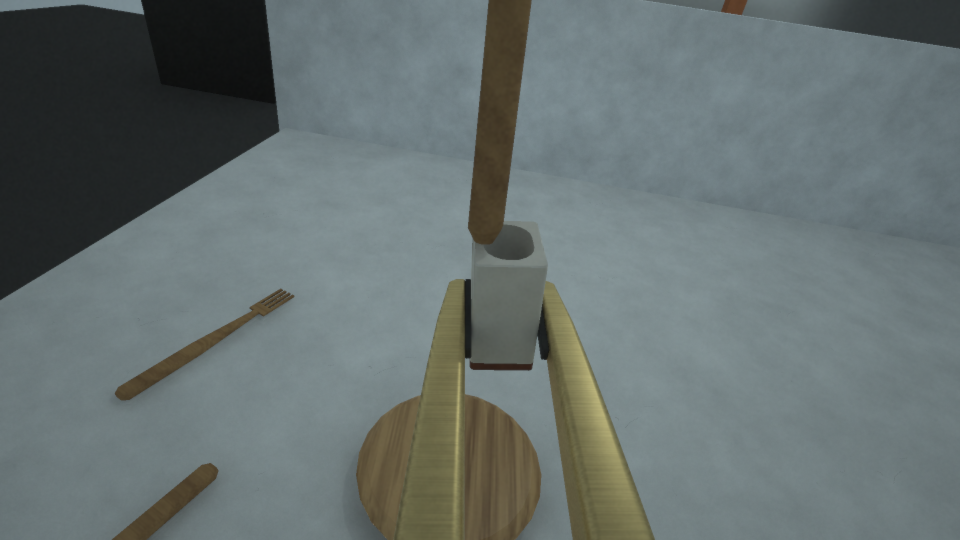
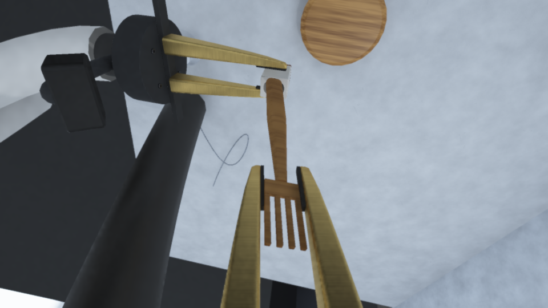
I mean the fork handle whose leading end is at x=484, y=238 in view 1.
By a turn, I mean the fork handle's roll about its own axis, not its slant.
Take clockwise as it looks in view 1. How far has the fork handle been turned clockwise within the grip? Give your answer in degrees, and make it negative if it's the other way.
12
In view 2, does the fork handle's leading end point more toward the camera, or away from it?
away
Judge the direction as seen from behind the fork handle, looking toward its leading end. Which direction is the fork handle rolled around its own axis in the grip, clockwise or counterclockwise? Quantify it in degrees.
clockwise, 12°
